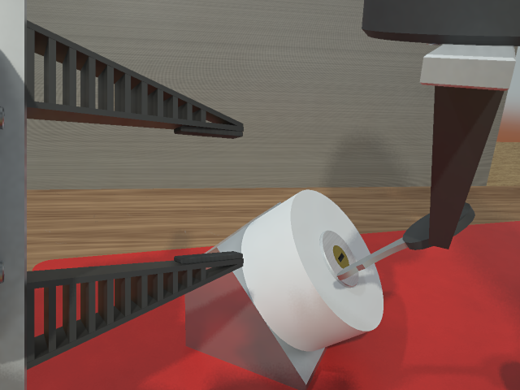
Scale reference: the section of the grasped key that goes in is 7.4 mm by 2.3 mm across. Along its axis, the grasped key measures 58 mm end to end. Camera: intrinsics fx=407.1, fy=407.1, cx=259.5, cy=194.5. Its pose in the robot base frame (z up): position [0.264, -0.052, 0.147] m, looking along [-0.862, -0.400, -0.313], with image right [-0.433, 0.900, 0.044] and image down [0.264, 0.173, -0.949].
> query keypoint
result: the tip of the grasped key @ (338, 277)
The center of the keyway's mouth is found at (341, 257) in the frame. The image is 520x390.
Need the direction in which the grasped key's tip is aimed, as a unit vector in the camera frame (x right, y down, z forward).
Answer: [-0.79, 0.51, 0.33]
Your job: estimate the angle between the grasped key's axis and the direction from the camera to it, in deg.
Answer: 74°
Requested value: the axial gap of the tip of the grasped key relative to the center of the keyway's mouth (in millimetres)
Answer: 9 mm
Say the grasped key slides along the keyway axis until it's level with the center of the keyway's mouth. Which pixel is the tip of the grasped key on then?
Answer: (321, 285)
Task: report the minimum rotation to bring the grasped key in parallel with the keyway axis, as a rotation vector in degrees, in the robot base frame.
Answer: [1, 7, -9]
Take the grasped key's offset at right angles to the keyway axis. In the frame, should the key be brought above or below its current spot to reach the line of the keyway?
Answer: Above
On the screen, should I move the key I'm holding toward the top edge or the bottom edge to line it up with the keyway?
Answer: top
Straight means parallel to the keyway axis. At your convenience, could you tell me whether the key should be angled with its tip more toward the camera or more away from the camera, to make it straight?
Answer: Away
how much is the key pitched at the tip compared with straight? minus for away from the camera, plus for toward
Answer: +11°
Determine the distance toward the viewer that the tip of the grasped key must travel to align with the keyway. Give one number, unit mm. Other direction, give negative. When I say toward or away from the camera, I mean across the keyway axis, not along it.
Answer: -30
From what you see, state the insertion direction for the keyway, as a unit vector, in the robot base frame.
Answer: [0.00, -0.76, -0.64]
